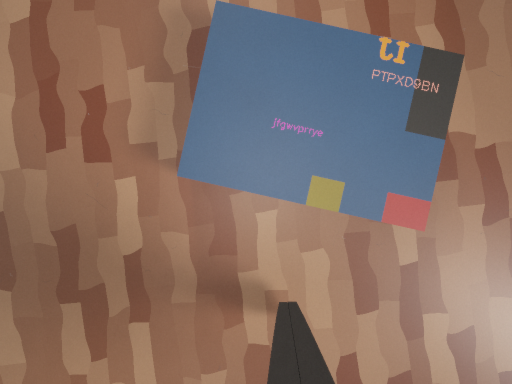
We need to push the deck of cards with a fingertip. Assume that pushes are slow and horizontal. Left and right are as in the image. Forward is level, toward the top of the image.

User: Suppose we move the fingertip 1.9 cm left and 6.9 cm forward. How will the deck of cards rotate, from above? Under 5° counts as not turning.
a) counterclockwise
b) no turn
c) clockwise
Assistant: c

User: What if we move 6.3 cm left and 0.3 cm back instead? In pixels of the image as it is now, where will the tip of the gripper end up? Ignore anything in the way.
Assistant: (143, 317)

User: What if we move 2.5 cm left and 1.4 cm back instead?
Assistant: (231, 342)
